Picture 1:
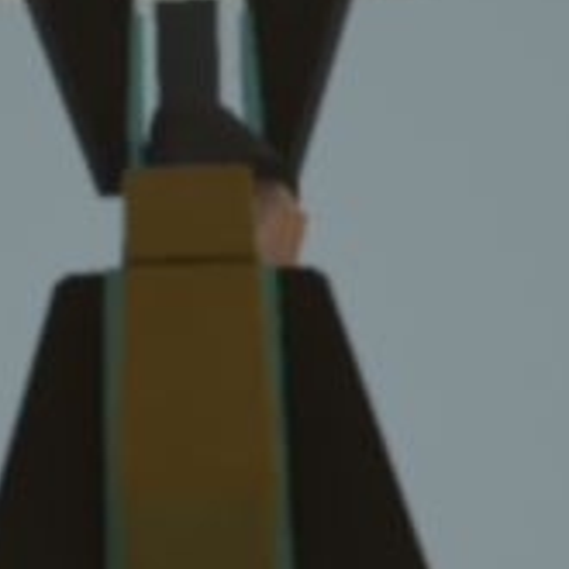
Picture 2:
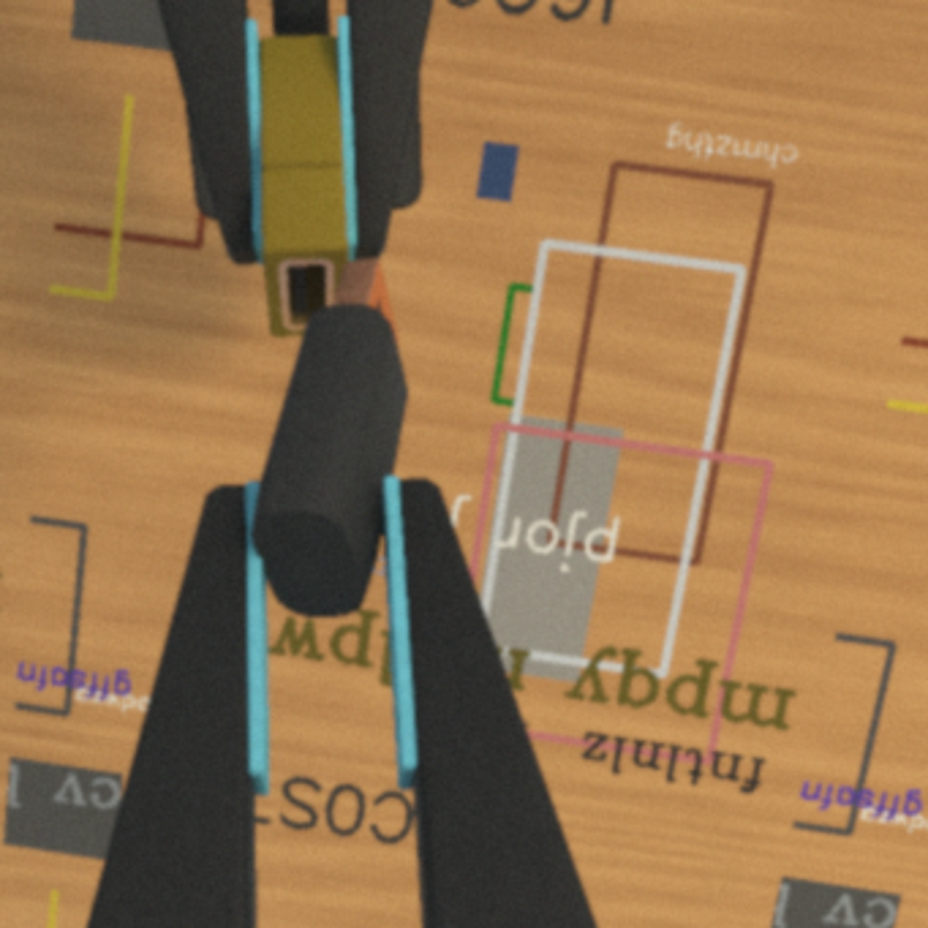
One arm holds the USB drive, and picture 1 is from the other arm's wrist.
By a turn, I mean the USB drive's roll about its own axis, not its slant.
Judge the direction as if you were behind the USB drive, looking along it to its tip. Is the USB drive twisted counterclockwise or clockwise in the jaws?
counterclockwise
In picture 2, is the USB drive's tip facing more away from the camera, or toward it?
away
